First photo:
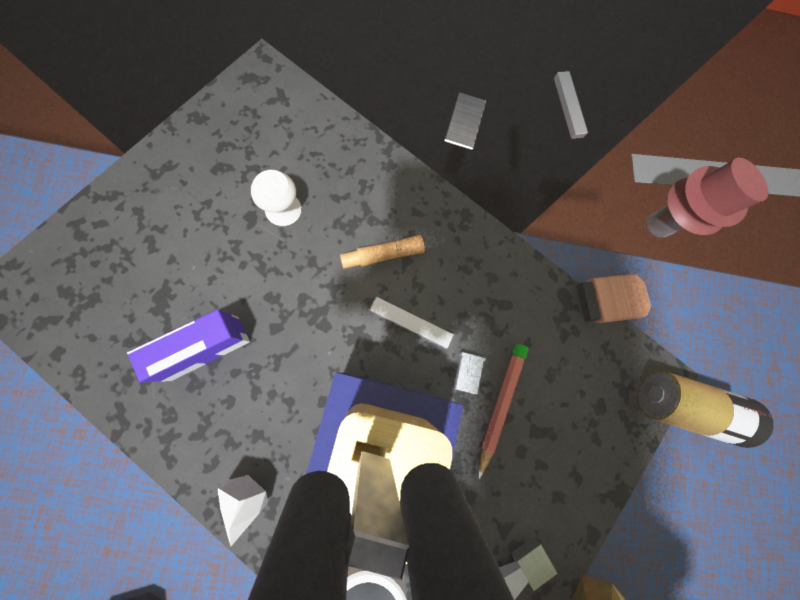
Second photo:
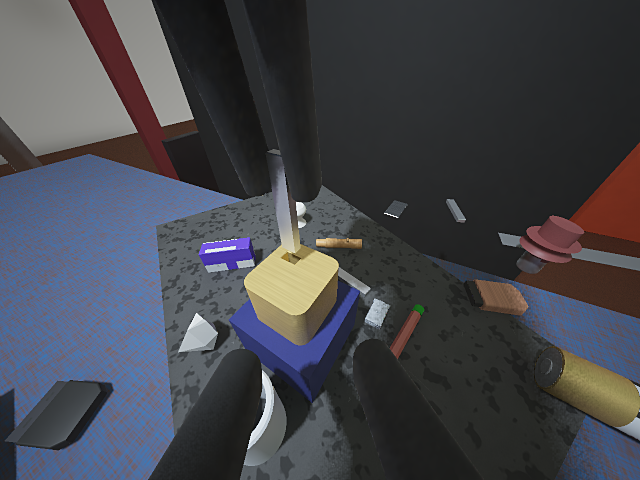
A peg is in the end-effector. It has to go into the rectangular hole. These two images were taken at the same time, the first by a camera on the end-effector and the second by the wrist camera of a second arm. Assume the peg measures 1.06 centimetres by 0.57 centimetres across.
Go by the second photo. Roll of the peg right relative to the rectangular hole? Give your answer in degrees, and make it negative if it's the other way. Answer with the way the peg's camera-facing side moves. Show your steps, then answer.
Across its tip, its midline runs from [285, 245] to [297, 251]
Matched to the rectangular hole, that would run from [285, 245] to [297, 250]
So it's rolled about 1° left
Answer: -1
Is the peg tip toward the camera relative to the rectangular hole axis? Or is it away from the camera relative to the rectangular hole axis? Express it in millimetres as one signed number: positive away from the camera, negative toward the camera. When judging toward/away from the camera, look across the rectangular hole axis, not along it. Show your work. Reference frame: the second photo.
The second photo: tip at [291, 248], rectangular hole at [291, 257]
The first photo: tip at [373, 462], rectangular hole at [369, 454]
Let g be the gap along the axis, d the offset away from the second photo's camera, and s the offset to the right in the second photo
s ≈ 1.2 mm
In the second photo it looks 5.8 mm out along the axis: 0.71 g + 0.7 d = 5.8
In the first photo it looks 2.8 mm out along the axis: 0.23 g - 0.84 d - 0.48 s = 2.8
Solving: g = 9.6 mm, d = -1.4 mm
Answer: -1.4
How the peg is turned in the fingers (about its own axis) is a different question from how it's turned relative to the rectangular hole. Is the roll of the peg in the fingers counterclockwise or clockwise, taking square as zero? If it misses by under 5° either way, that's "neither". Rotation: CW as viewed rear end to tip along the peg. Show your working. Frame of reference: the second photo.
Across its tip, its midline runs from [285, 245] to [297, 251]
Square in the fingers, that would run from [284, 247] to [298, 249]
So it's rolled about 18° clockwise
Answer: Clockwise
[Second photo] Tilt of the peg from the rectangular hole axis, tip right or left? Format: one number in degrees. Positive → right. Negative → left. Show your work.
Tip at [291, 248]
50 mm back along its center line: [280, 173]
If it were straight, that would be at [280, 173]
The difference has a component of 0.0 px left
At about 2.06 px/mm, that's 0.0 / 2.06 = 0.0 mm
Its rear end leans asin(0.0 / 50) = 0° that way
Answer: 0
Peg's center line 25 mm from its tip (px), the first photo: [374, 487]
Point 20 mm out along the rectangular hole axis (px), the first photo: [369, 469]
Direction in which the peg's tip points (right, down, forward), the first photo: [-0.07, 0.19, 0.98]
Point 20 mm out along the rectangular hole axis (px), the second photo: [287, 234]
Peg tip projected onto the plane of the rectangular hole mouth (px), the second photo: [292, 258]
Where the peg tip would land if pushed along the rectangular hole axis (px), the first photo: [373, 455]
